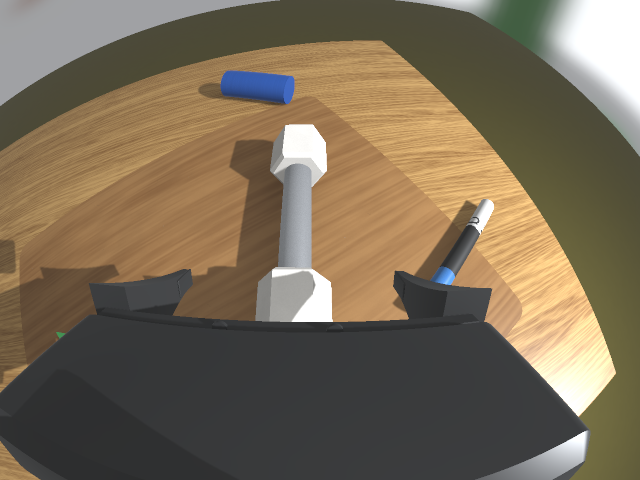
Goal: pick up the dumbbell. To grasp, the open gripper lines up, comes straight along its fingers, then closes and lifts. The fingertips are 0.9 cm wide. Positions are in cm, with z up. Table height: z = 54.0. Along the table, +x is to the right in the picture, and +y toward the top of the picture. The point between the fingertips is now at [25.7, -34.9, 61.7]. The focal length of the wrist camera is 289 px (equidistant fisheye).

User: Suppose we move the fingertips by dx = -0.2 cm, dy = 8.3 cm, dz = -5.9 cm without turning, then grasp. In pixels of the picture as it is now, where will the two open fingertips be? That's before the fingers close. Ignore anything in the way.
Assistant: [235, 211] and [361, 212]

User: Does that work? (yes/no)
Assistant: yes
